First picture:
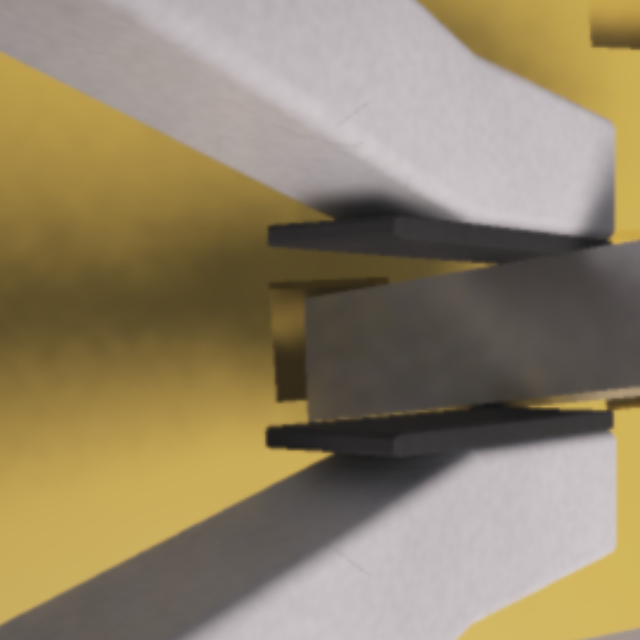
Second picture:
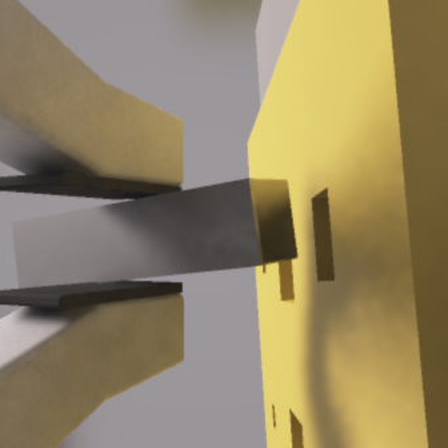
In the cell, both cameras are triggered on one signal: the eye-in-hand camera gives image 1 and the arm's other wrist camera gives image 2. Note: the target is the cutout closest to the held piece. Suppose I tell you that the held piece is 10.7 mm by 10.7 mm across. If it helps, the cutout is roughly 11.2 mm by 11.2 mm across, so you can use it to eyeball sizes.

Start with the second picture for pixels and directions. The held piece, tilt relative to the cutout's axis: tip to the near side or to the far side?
Near side

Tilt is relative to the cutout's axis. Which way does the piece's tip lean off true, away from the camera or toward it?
Toward

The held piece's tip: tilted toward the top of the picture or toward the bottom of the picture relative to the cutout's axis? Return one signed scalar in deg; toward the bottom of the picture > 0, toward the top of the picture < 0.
-4

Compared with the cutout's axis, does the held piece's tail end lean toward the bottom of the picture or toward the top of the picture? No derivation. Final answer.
Down

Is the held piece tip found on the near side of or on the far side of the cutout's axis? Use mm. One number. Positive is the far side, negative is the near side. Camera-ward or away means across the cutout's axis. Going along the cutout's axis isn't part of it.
0.0

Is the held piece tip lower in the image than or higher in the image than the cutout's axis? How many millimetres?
2.5 mm higher

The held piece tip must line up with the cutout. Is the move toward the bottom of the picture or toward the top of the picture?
Down

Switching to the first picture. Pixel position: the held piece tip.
[347, 362]

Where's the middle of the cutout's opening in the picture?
[333, 338]

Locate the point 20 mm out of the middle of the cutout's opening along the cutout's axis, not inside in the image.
[389, 325]

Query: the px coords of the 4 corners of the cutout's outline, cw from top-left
[268, 282], [388, 276], [396, 392], [276, 402]

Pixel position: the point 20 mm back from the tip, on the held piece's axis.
[528, 337]

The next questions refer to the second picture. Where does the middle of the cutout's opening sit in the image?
[322, 236]

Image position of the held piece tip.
[276, 219]

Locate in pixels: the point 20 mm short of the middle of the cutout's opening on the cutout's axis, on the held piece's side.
[164, 245]

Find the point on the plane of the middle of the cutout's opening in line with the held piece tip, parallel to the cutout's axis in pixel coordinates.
[321, 217]

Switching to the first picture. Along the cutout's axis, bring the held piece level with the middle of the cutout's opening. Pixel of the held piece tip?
[333, 364]
